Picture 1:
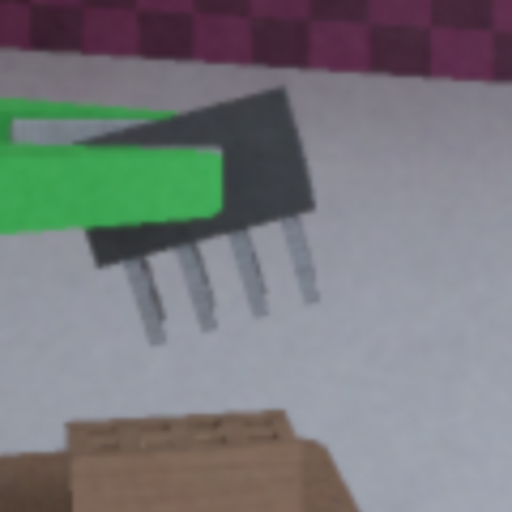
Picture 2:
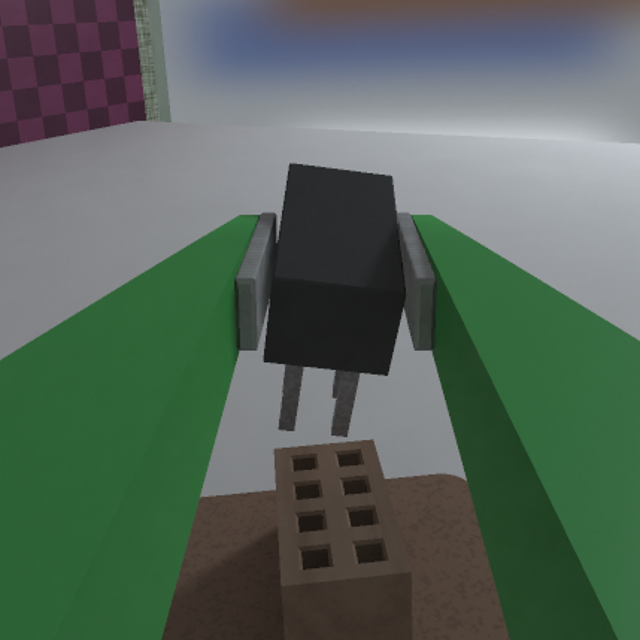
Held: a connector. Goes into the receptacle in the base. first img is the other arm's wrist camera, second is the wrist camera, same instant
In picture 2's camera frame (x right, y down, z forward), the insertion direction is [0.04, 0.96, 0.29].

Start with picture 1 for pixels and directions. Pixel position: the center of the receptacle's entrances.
[181, 432]
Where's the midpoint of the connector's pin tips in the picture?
[234, 309]
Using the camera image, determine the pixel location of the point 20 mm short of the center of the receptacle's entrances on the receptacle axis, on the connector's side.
[177, 306]
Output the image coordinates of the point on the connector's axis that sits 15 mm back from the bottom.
[207, 221]
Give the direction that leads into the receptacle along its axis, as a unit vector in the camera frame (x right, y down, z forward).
[-0.01, 0.97, 0.25]
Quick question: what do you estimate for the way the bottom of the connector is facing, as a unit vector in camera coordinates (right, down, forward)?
[0.23, 0.88, 0.42]
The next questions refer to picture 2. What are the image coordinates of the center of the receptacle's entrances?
[333, 502]
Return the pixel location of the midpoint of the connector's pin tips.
[315, 373]
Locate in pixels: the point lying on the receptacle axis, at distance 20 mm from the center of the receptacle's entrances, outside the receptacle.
[328, 390]
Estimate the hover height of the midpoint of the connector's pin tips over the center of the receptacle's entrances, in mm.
18.7
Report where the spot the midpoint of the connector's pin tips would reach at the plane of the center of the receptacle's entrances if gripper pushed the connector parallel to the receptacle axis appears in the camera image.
[320, 471]
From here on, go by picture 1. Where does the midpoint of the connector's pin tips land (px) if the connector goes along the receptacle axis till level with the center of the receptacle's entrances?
[236, 427]
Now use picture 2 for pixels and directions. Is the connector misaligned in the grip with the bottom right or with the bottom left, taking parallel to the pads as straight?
left
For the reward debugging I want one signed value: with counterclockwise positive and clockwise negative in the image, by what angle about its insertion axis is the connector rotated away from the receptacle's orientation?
-6°
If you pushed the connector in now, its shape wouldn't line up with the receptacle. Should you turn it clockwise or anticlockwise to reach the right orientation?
Turn it anticlockwise.
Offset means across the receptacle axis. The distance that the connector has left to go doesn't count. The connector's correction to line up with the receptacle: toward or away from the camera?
Toward
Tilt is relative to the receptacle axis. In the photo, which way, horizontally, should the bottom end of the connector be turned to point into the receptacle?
Right
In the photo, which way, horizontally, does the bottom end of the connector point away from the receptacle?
Left
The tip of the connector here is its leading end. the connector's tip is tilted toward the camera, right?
no
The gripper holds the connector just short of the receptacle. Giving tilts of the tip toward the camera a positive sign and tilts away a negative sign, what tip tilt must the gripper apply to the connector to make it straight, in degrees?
+15°
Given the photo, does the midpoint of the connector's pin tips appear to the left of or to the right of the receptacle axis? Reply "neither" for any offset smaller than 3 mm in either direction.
neither
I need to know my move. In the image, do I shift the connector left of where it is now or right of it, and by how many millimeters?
Right of it, 1.9 mm
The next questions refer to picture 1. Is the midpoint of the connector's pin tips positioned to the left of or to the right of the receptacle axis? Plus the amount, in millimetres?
8.5 mm right
